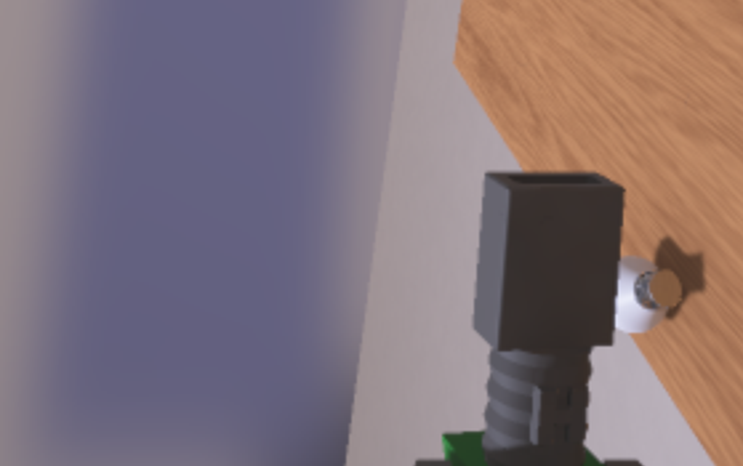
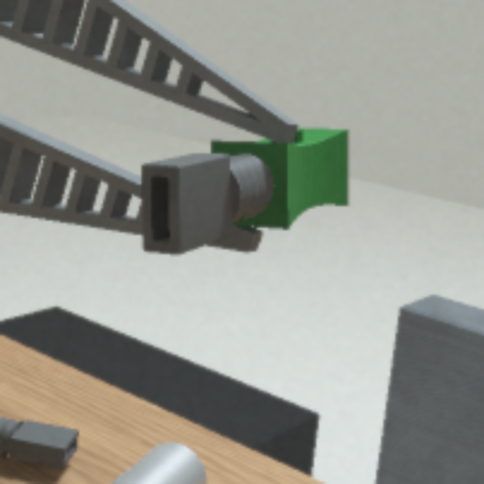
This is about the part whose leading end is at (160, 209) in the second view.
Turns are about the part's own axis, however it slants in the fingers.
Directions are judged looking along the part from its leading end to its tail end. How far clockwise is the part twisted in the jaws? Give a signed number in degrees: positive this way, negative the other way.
-17.8
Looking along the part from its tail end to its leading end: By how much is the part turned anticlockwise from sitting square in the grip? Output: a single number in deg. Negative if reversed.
-17.8
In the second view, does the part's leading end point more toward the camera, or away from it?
toward
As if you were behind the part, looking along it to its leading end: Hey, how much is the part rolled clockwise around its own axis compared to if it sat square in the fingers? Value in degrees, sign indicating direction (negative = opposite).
17.8
